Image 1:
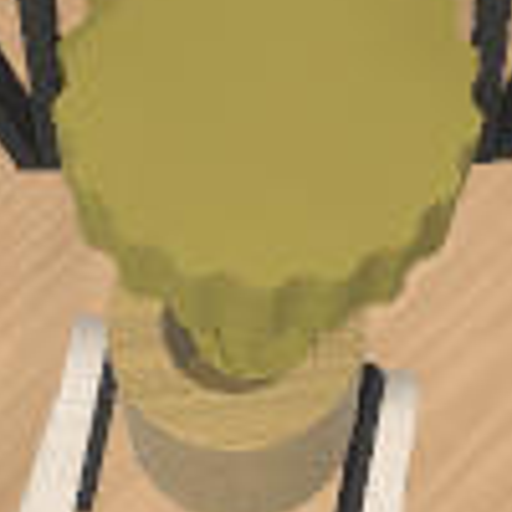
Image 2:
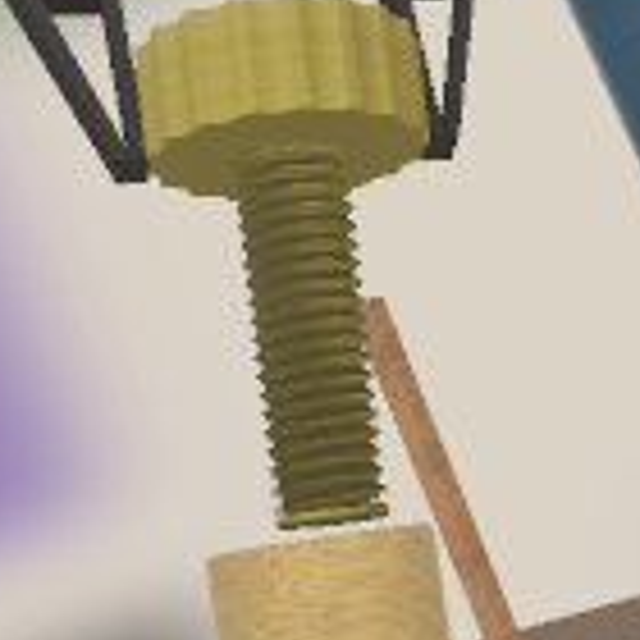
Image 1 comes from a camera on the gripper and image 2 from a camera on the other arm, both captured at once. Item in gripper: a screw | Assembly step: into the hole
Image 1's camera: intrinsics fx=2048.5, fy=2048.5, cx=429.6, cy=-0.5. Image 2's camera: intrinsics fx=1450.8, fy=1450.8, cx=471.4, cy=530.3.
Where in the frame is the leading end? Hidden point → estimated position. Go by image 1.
[254, 317]
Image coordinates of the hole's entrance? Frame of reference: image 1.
[236, 320]
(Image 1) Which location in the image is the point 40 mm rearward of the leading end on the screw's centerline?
[267, 134]
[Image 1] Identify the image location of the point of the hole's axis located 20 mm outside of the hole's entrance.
[231, 242]
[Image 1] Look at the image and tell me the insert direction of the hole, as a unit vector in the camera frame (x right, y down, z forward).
[-0.06, 0.45, 0.89]
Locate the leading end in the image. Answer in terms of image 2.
[333, 522]
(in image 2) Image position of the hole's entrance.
[319, 541]
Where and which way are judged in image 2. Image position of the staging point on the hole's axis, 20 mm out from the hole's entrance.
[289, 345]
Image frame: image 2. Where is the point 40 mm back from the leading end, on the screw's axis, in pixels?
[286, 132]
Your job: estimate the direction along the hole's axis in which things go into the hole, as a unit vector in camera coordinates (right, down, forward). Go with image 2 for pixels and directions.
[0.15, 0.99, -0.03]
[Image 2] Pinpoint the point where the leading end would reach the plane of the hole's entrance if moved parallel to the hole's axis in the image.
[335, 538]
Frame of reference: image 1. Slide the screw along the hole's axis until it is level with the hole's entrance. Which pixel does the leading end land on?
[254, 322]
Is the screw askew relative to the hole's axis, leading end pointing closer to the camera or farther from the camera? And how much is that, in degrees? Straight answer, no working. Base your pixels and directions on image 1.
0°
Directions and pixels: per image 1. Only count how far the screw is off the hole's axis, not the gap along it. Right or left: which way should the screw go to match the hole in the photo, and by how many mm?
Left, 2 mm
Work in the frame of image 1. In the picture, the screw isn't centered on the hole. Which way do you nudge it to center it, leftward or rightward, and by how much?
Leftward, 2 mm
